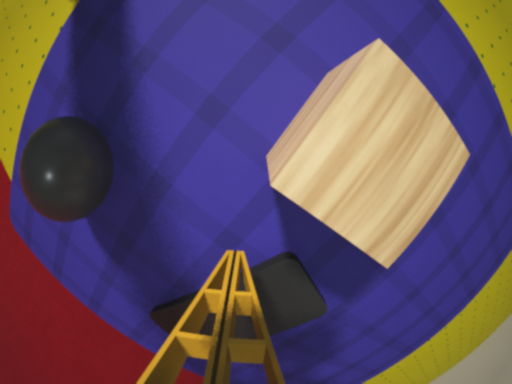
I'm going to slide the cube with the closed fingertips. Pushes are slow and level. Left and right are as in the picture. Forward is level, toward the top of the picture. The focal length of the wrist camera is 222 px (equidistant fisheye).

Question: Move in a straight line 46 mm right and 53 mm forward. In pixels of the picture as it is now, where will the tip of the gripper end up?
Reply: [344, 147]

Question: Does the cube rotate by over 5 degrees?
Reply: Yes.

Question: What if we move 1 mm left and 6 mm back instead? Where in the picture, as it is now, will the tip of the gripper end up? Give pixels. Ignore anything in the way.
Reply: [233, 267]

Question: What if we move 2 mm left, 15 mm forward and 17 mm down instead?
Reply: [234, 216]
